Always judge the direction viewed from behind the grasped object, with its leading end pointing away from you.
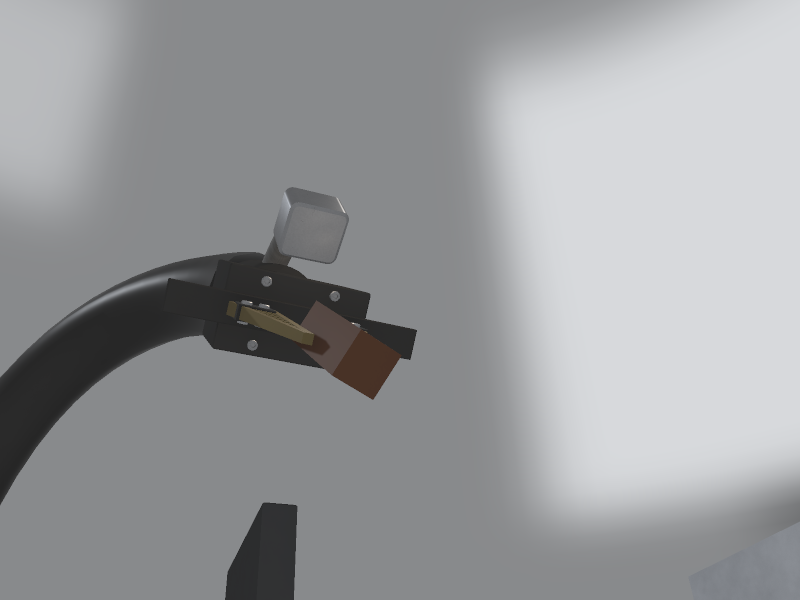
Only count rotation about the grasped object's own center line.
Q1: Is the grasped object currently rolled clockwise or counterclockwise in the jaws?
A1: Counterclockwise
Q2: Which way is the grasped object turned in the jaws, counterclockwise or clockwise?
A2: Counterclockwise
